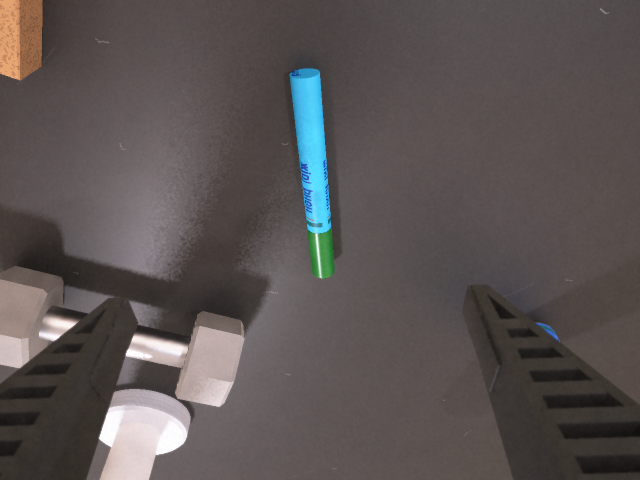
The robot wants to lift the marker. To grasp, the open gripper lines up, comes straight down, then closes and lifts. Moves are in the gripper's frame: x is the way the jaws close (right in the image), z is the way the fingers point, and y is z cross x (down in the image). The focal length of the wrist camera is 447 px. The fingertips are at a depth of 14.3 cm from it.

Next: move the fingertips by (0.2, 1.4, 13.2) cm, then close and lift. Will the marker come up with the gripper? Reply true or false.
false
